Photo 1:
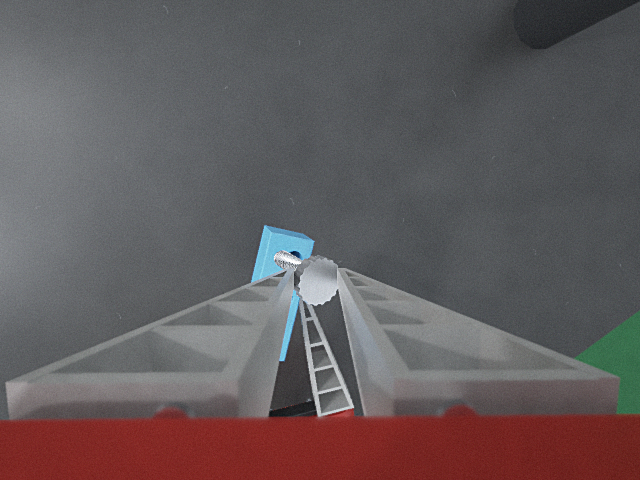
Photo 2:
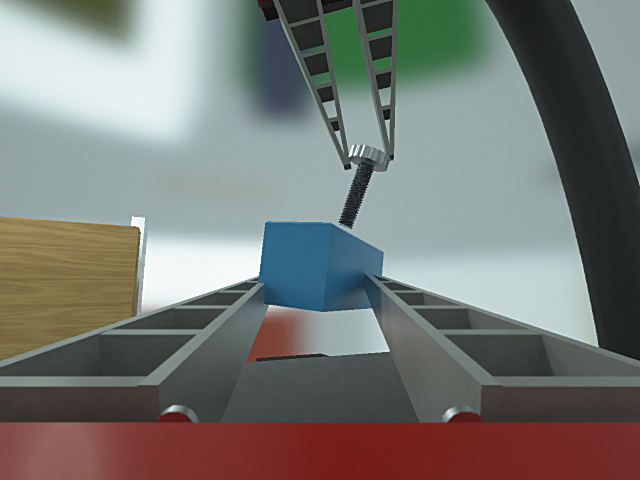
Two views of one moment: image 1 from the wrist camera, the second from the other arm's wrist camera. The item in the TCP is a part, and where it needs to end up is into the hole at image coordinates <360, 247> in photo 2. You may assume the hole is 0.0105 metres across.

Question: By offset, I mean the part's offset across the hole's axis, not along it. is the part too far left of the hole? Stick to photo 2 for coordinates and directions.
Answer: yes

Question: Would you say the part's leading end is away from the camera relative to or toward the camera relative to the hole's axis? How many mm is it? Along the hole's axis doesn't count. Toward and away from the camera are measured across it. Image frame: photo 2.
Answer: Away, 5 mm

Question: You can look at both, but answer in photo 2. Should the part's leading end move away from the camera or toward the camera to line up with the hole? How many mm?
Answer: Toward, 5 mm

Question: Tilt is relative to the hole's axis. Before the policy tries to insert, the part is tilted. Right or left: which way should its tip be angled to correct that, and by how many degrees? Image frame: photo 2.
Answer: Right, 15 degrees

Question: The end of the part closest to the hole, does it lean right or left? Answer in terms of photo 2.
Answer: It leans left.

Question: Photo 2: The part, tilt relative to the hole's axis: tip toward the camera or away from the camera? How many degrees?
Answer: Away, 5 degrees
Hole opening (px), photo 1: (294, 259)
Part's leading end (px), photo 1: (281, 258)
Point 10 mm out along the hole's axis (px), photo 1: (297, 262)
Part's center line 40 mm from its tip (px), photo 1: (314, 278)
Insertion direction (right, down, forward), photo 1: [-0.27, -0.17, 0.95]
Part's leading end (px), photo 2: (344, 226)
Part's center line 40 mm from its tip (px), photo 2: (367, 162)
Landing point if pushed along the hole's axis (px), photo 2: (342, 246)
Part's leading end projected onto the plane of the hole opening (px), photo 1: (278, 254)
